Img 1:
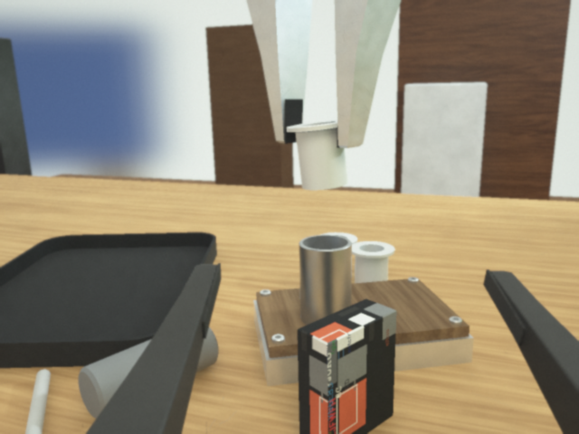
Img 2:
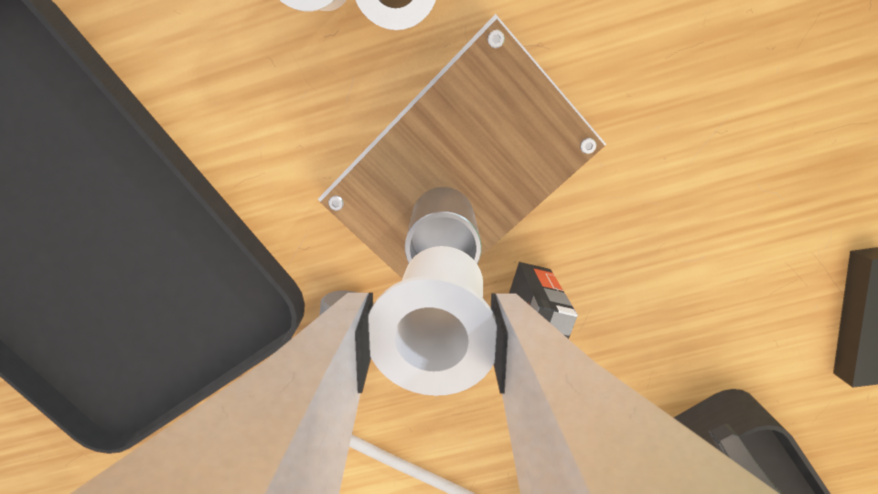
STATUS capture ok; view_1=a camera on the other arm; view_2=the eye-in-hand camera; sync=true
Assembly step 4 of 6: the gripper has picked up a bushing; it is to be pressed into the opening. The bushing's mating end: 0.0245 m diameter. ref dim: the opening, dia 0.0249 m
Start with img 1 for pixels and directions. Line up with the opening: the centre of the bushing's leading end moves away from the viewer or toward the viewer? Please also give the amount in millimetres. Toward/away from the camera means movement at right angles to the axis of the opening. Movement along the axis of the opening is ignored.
0 mm
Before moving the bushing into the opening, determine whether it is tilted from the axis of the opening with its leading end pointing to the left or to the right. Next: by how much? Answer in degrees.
5.8° right
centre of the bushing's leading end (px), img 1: (325, 185)
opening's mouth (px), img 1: (325, 242)
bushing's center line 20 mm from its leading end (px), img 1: (320, 147)
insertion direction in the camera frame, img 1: [0.02, 0.97, 0.25]
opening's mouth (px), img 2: (443, 249)
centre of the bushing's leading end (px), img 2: (443, 283)
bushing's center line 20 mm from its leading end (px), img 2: (436, 315)
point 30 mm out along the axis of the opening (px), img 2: (443, 280)
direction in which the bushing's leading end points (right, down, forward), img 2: [0.10, -0.36, 0.93]
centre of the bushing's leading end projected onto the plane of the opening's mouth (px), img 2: (443, 249)
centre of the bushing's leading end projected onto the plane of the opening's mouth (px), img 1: (325, 242)
